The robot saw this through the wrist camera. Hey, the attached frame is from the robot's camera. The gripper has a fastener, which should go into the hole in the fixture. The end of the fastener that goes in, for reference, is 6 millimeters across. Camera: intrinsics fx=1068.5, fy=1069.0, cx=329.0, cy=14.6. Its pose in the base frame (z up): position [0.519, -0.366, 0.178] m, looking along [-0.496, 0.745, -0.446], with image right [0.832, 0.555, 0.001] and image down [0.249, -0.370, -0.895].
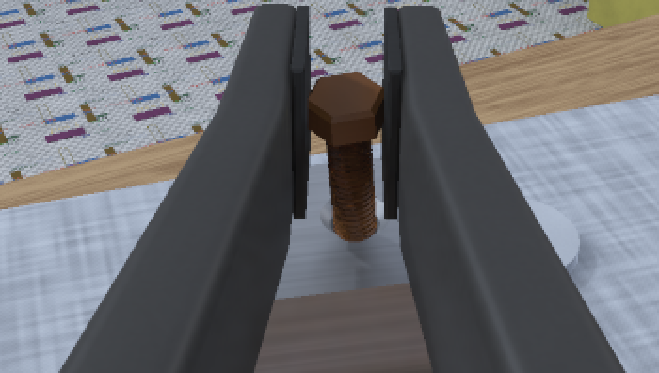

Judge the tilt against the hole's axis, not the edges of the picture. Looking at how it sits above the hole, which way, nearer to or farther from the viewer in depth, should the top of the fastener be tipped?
Away from the viewer
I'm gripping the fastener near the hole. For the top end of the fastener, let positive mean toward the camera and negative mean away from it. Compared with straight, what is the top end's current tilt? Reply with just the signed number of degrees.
7
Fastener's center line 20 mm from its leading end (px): (346, 113)
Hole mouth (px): (355, 215)
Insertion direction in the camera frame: [0.00, 0.90, 0.45]
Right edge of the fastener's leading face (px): (376, 227)
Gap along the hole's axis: 1.9 mm
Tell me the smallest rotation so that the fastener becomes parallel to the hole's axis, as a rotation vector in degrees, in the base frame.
[-8, -1, 0]
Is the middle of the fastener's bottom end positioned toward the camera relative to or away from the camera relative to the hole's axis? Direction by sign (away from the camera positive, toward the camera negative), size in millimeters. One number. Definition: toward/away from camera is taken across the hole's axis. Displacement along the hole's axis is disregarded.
-5.2
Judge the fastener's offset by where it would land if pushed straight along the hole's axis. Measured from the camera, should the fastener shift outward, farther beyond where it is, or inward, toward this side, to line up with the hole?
Outward
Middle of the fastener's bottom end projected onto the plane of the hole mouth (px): (355, 238)
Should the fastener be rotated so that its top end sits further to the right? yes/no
yes
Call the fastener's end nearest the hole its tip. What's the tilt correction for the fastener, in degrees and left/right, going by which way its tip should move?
4° left
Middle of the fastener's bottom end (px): (355, 227)
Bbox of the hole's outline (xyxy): [330, 200, 380, 230]
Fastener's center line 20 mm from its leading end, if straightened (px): (357, 101)
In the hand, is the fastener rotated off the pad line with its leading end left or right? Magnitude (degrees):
Right, 4 degrees
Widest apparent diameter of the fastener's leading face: 42 px
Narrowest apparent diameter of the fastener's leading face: 30 px
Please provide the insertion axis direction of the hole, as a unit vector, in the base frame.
[0.00, 0.00, -1.00]
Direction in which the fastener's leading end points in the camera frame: [0.07, 0.83, 0.55]
